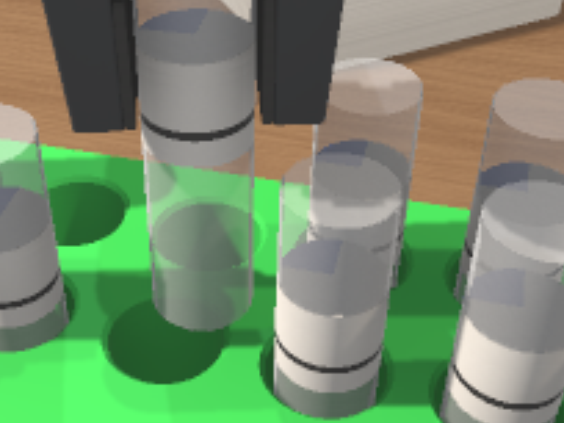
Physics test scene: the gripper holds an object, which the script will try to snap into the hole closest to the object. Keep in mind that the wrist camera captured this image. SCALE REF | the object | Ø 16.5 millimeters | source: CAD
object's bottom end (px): (202, 299)
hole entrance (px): (165, 334)
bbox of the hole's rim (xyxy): [106, 293, 224, 379]
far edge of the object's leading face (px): (200, 270)
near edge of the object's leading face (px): (205, 330)
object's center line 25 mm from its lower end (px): (199, 178)
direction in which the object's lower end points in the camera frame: [0.02, 0.80, 0.61]
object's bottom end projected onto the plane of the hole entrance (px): (203, 312)
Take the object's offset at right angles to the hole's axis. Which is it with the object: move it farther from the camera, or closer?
Move it closer to the camera, 4.7 mm.
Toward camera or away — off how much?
4.7 mm away from the camera.
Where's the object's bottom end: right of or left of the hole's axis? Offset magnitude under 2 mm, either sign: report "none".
right
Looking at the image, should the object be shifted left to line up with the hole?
Yes
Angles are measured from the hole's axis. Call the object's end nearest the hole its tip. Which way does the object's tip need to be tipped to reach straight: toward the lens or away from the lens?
Away from the lens, by 2°.
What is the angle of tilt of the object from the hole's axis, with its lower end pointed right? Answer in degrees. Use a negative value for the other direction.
0
